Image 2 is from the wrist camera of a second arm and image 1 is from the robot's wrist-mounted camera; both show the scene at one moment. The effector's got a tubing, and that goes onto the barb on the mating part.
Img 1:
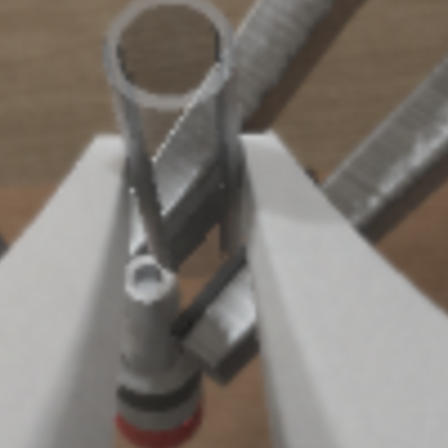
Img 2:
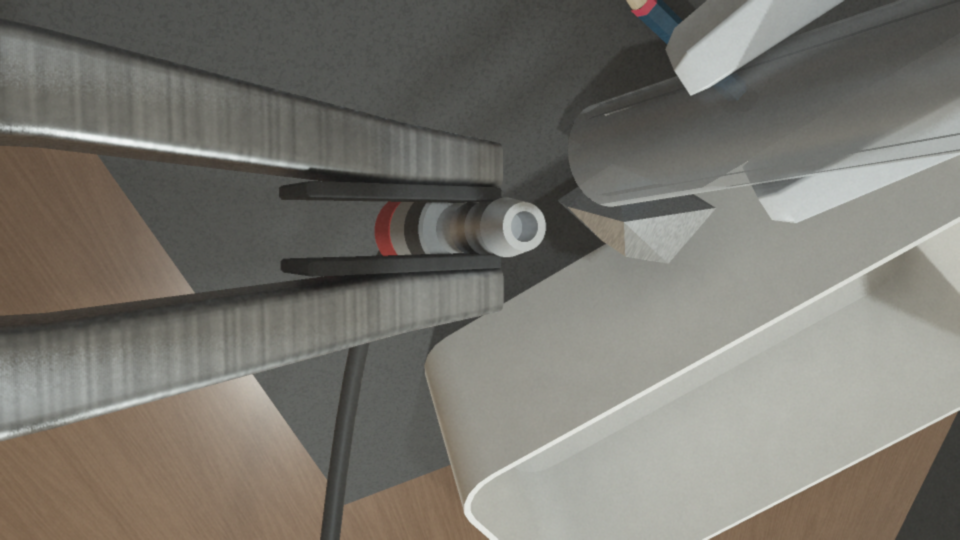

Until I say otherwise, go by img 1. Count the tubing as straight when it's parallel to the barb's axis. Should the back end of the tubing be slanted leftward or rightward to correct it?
It should be slanted rightward.
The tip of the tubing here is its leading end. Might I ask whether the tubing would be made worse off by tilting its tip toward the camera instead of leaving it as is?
No
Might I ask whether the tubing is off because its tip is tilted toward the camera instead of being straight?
No
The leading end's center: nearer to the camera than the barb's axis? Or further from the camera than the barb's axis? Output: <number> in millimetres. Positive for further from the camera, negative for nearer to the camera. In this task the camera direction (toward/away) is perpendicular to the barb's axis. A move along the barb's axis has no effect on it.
-4.9
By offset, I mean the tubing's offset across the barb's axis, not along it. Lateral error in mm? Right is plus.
6.6 mm
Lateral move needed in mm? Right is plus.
-6.6 mm
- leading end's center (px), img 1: [194, 232]
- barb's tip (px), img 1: [147, 278]
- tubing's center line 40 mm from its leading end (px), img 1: [175, 94]
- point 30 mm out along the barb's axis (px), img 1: [138, 170]
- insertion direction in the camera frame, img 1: [0.03, 0.55, 0.84]
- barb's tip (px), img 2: [524, 226]
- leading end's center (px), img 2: [605, 155]
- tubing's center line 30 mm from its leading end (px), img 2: [853, 94]
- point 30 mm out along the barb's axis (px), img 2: [655, 221]
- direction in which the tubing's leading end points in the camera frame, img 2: [-0.53, 0.03, 0.85]
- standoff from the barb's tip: 22.1 mm
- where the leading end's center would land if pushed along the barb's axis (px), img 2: [517, 172]
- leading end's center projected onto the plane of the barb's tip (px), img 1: [195, 307]
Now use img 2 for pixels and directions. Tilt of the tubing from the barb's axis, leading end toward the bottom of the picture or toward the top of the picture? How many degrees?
down, 3 degrees
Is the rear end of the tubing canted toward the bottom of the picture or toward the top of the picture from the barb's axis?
up
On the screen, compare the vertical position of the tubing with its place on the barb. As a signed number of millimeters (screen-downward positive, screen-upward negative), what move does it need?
+8.3 mm
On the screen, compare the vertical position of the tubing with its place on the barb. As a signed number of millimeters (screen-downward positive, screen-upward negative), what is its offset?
-8.3 mm
